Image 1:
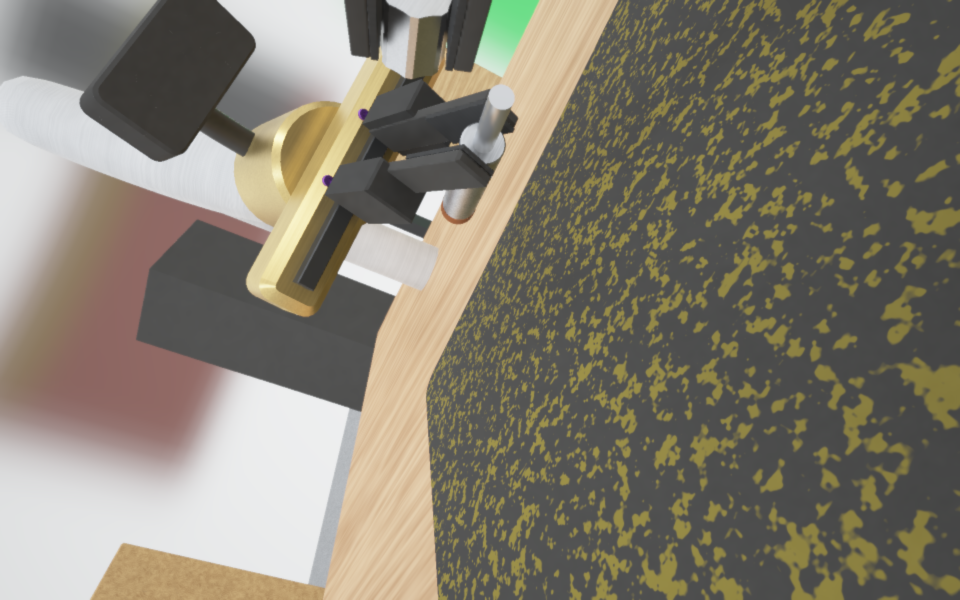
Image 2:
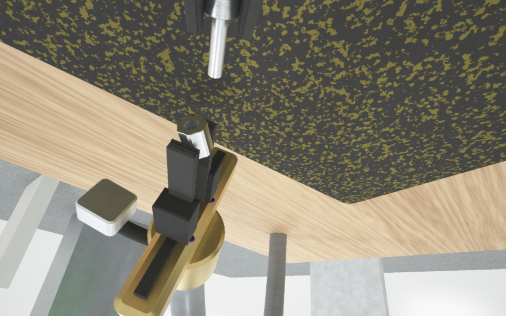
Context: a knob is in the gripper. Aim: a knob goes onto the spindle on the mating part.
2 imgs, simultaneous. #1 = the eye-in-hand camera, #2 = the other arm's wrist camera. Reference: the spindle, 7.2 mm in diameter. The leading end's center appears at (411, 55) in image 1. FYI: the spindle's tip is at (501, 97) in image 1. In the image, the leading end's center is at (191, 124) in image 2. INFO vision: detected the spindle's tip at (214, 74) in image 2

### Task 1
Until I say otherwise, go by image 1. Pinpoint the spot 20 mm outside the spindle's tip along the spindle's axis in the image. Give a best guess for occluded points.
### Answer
(518, 55)
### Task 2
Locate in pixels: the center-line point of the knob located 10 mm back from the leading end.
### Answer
(415, 19)
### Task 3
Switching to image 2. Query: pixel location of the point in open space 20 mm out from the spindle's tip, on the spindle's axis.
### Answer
(211, 104)
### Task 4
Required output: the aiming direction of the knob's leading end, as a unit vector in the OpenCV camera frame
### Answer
[-0.09, -0.67, -0.73]
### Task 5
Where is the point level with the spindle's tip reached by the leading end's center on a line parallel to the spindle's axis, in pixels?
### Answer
(192, 101)
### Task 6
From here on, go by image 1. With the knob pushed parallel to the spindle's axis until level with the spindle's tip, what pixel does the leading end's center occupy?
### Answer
(410, 85)
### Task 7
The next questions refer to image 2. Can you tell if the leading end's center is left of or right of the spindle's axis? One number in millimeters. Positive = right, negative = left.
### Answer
-10
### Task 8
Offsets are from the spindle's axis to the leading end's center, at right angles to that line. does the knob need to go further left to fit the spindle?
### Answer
no
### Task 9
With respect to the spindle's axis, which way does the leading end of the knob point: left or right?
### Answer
Left
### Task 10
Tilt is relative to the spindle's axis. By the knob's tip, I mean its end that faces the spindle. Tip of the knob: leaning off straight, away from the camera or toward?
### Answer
Away
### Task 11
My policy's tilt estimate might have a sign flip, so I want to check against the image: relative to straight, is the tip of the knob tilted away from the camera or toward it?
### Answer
The tip is tilted away from the camera.
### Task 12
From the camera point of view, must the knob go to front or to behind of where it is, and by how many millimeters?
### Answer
To behind, 23 mm
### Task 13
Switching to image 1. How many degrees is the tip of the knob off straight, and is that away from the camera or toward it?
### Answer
16°, toward the camera
